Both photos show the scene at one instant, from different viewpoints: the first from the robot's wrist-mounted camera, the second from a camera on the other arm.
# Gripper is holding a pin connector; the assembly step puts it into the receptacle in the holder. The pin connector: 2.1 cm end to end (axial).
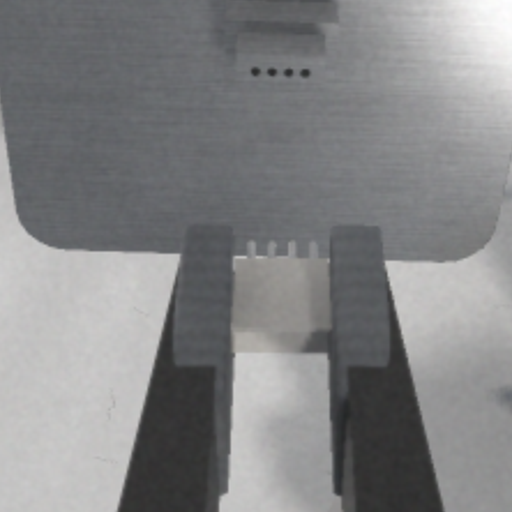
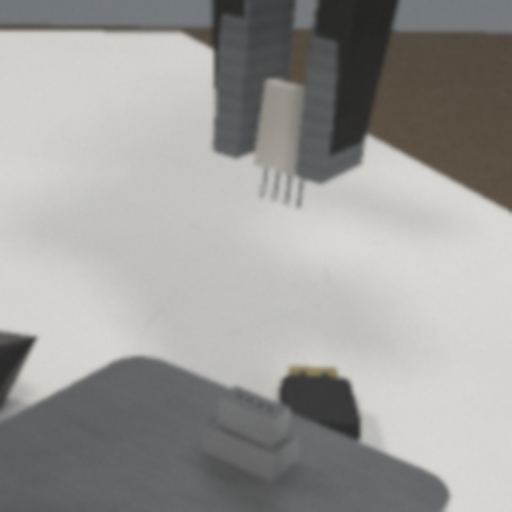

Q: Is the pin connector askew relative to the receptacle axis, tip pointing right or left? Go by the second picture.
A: Left
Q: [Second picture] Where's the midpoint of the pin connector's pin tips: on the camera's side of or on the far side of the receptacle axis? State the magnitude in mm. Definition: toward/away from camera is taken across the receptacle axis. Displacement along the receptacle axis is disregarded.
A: Far side, 0.5 mm
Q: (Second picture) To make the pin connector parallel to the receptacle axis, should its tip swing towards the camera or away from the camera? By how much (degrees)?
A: Away, 6°
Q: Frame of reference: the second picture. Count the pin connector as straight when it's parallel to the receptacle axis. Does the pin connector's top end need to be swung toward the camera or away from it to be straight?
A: The top end needs to be swung toward the camera.
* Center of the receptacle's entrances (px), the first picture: (280, 73)
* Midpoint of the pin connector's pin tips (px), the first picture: (282, 244)
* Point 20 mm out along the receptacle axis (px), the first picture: (279, 147)
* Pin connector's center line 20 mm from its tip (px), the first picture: (281, 339)
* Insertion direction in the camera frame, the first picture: [0.02, -0.68, 0.73]
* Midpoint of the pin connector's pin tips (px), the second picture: (279, 203)
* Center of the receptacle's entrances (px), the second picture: (254, 402)
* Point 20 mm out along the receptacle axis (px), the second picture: (264, 314)
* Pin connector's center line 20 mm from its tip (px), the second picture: (297, 89)
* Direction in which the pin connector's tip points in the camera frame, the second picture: [-0.19, 0.87, 0.45]
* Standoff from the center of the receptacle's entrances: 42.6 mm
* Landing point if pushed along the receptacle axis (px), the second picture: (258, 401)
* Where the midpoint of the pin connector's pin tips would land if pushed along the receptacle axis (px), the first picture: (283, 68)
